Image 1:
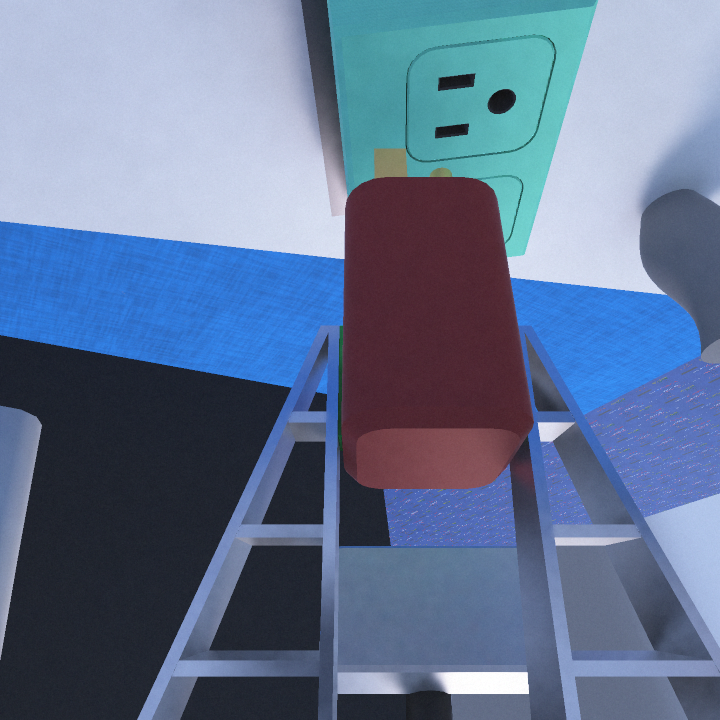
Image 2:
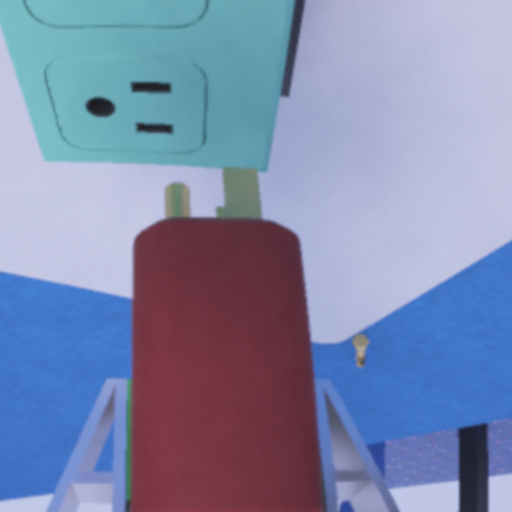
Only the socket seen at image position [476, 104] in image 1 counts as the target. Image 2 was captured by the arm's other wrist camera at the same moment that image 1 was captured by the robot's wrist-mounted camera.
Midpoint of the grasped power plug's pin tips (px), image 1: (412, 174)
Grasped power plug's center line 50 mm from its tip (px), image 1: (426, 385)
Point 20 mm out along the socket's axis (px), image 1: (495, 165)
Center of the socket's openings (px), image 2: (128, 107)
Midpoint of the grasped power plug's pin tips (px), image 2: (208, 188)
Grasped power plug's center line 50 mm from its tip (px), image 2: (219, 449)
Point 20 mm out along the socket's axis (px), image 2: (115, 182)
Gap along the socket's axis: 2.0 cm
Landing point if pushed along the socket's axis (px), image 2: (214, 112)
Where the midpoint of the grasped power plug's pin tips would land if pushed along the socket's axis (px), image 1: (399, 113)

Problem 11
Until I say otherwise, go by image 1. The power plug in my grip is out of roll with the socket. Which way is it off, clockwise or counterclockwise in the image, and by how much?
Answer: Clockwise, by 3°.

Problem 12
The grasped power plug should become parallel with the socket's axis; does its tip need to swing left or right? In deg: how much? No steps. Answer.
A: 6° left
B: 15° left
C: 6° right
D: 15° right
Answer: A

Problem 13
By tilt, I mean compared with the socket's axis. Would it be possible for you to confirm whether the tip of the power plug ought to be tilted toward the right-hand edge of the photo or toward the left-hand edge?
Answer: It ought to be tilted toward the left-hand edge.

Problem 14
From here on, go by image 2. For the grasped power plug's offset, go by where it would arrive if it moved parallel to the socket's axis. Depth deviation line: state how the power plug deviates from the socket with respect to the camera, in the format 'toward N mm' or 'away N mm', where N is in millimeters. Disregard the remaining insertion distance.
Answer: toward 2 mm

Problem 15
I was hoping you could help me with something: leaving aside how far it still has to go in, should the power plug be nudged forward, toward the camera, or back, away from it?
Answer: back
